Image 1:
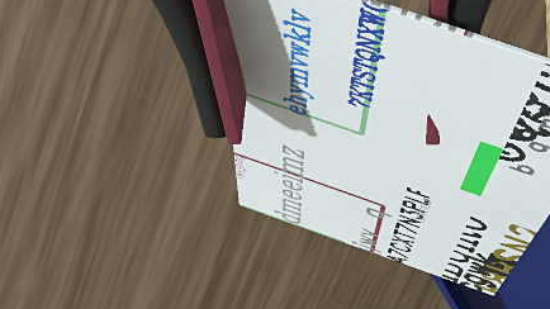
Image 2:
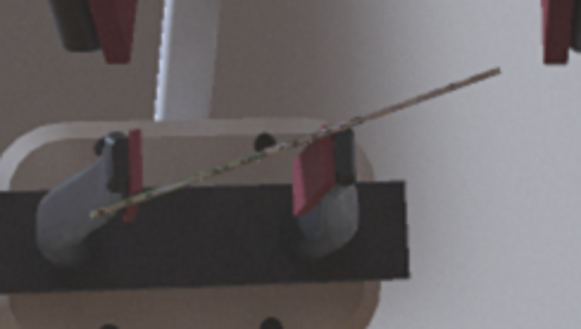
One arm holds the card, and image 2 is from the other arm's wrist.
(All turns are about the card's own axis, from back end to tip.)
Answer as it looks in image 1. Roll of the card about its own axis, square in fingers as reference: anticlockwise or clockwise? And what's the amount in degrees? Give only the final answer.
Clockwise, 18 degrees

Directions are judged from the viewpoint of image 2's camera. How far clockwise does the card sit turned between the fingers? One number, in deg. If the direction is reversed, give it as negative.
-18
